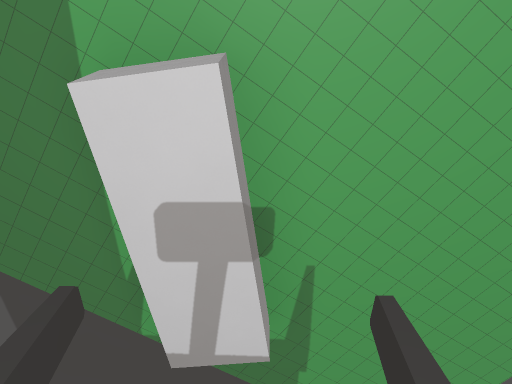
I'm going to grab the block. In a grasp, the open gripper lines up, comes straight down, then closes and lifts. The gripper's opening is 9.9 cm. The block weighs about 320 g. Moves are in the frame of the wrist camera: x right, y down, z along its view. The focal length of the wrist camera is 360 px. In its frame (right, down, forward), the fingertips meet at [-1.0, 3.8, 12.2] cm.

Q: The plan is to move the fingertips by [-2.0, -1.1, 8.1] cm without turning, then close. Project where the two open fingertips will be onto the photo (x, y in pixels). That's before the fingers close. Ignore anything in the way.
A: [115, 237] and [290, 242]

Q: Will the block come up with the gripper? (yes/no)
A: yes
